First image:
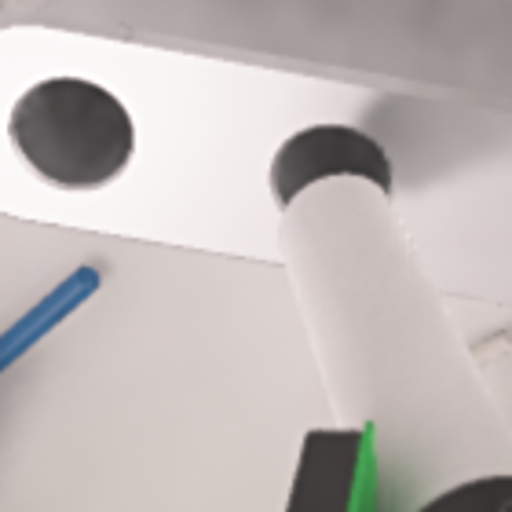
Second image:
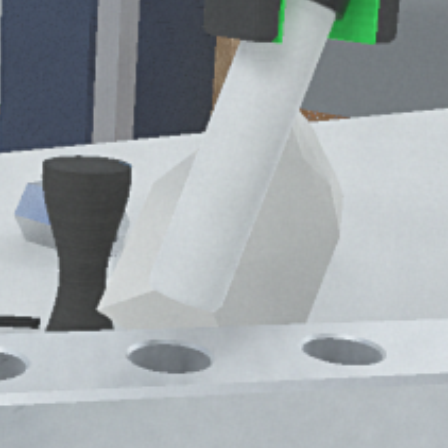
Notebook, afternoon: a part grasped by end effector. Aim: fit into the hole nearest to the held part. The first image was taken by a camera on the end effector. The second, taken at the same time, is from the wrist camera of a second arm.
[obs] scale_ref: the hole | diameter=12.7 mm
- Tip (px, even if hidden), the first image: (334, 223)
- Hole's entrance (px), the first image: (332, 181)
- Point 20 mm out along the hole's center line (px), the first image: (300, 283)
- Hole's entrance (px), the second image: (170, 355)
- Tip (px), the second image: (183, 297)
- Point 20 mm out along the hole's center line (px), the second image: (177, 229)
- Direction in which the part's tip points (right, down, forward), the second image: [-0.36, 0.93, 0.07]
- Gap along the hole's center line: 9.2 mm
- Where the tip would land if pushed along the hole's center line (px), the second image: (179, 354)
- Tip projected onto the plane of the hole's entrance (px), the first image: (347, 180)

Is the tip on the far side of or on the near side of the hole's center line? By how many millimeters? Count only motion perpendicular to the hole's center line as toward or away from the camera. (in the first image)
0.6 mm to the near side

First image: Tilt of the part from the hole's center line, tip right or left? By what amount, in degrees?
19° left

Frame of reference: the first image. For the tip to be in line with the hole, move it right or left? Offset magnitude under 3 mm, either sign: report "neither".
neither

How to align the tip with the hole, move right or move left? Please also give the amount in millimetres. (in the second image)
1.4 mm left

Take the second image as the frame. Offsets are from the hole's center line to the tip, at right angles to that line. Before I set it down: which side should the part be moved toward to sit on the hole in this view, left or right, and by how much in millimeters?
Left, 1.4 millimeters
